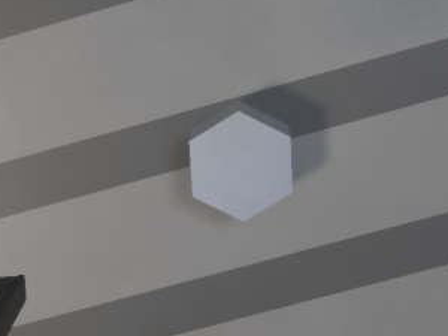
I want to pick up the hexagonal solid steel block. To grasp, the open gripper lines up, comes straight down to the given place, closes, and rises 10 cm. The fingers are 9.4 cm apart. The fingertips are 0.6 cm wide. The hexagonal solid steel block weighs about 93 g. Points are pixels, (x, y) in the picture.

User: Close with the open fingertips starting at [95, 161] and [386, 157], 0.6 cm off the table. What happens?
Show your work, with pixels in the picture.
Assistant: Way in: clear.
The fingers overlap it by 0.7 cm from their tips.
Width at the pads: 3.1 cm
Once gripped, the pads press on it head-on.
Weight: about 93 g
Center of mass: [241, 160], 0.0 cm horizontally from the middle of where it's gripped
The pads can hold that.
Answer: It's held firmly, and lifts cleanly.
